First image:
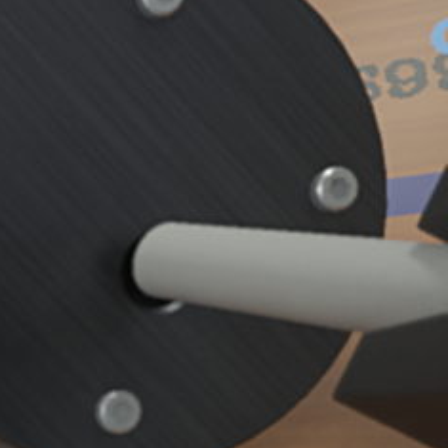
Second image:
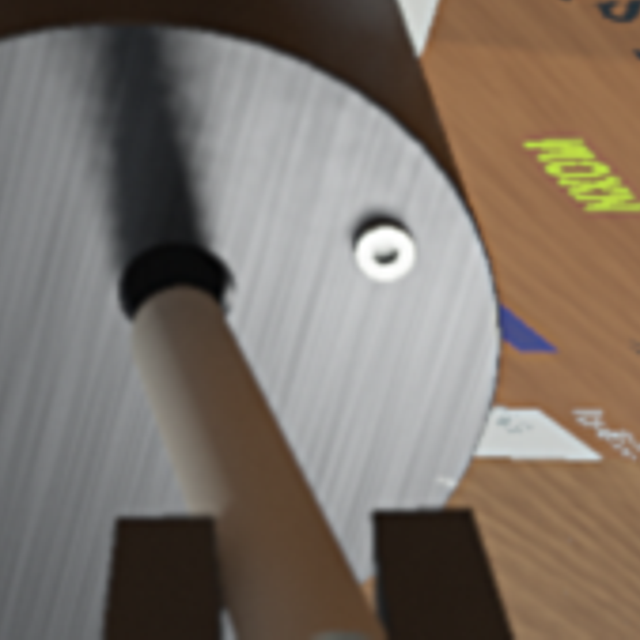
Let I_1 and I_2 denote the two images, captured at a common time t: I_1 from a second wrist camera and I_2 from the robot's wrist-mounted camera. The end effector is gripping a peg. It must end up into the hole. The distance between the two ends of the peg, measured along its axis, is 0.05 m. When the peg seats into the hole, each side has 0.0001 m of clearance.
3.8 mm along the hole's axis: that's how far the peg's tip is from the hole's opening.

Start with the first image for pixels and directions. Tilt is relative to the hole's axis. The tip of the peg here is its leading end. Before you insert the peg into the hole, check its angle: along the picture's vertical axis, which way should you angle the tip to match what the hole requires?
Down
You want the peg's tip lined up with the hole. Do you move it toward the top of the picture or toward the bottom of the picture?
down
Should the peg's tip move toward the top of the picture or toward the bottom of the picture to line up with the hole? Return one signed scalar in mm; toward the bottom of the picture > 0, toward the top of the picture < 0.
1.2
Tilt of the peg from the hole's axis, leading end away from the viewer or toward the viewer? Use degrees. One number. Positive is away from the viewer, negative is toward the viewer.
-7
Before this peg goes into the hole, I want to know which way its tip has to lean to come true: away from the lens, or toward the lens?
Away from the lens
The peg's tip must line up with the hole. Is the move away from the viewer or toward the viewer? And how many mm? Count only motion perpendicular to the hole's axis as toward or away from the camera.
1.2 mm away
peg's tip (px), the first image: [165, 260]
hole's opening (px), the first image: [159, 272]
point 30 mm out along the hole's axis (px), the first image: [335, 223]
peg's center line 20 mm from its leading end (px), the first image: [303, 277]
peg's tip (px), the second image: [180, 339]
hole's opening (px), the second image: [176, 291]
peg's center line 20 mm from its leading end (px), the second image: [230, 453]
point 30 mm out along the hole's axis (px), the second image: [207, 574]
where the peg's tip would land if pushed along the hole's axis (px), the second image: [177, 308]
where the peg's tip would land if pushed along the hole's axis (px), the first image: [147, 265]
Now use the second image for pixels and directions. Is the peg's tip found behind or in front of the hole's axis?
behind
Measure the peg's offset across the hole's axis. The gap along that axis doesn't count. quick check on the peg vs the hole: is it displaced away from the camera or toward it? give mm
away from the camera, 1.7 mm
